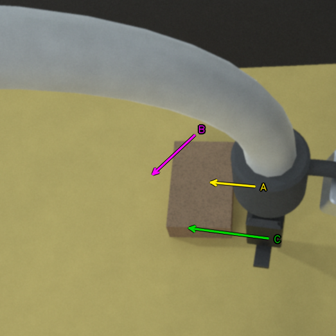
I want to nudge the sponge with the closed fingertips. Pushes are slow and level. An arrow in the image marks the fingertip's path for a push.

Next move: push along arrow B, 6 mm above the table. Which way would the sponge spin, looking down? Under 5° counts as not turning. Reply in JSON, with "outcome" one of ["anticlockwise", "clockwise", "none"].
{"outcome": "anticlockwise"}
